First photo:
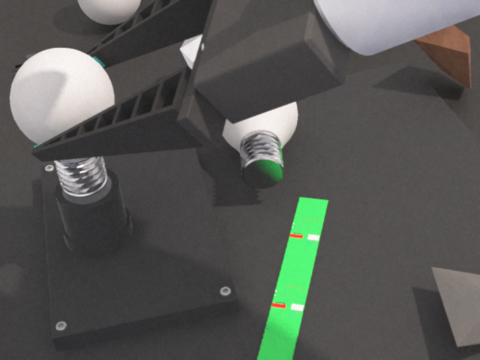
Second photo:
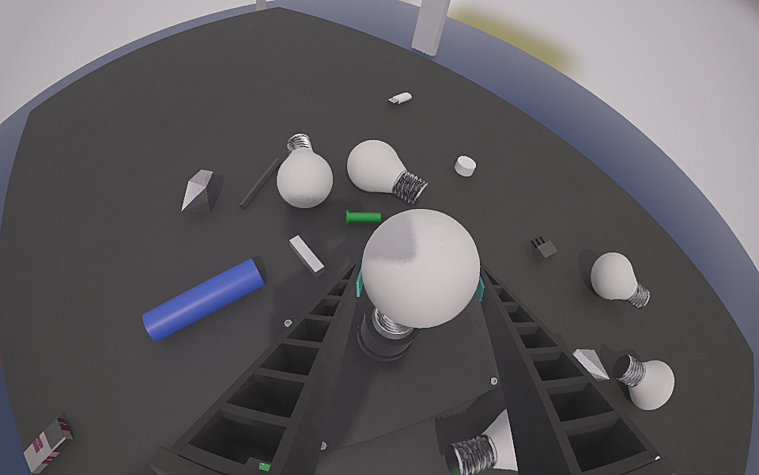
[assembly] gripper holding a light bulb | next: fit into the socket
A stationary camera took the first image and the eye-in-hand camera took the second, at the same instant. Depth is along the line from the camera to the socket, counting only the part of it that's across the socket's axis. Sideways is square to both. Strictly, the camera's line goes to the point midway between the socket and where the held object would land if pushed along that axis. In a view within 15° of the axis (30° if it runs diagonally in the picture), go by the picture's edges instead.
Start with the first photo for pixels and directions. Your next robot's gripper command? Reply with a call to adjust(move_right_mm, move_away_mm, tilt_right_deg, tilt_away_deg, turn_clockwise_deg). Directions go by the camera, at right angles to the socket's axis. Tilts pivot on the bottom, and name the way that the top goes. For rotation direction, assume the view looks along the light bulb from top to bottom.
adjust(0.5, -0.3, 0, 0, 0)
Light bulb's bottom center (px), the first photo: [84, 182]
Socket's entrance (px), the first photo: [87, 187]
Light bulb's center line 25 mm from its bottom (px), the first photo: [75, 148]
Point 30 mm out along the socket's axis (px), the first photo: [76, 145]
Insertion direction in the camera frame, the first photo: [0.07, 0.74, 0.67]
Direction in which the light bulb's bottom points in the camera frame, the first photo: [0.08, 0.74, 0.67]
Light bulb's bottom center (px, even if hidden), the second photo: [395, 315]
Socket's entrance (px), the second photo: [394, 317]
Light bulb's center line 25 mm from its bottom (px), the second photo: [404, 298]
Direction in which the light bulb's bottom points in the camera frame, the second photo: [-0.15, 0.58, 0.80]
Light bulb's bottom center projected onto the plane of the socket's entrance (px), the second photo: [394, 317]
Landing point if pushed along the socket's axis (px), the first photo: [86, 187]
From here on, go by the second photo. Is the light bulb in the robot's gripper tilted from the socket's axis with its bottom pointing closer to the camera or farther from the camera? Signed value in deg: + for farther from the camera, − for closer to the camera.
0
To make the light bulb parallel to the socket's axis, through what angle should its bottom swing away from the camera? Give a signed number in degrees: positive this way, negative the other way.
0
